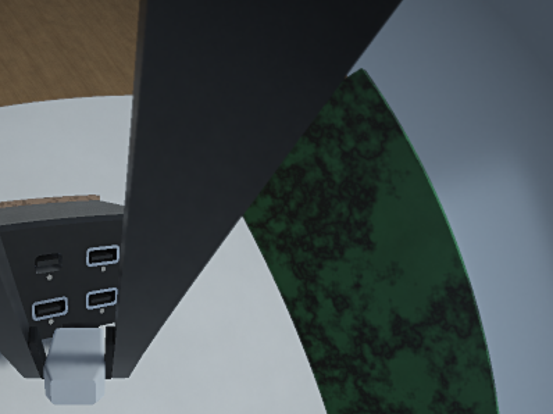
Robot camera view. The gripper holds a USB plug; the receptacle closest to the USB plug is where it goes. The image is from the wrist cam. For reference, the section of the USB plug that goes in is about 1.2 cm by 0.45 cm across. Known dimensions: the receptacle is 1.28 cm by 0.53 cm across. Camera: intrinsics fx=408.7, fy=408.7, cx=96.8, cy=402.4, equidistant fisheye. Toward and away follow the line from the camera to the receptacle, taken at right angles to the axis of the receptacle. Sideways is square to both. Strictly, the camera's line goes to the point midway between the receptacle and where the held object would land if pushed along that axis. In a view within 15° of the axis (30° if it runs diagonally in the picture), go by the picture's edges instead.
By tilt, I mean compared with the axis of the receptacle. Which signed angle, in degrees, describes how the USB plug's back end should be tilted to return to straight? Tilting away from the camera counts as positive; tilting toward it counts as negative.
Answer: +28°

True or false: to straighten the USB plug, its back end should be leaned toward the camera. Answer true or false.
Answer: false

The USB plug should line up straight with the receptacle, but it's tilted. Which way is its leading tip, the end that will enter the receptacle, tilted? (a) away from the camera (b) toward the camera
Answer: a
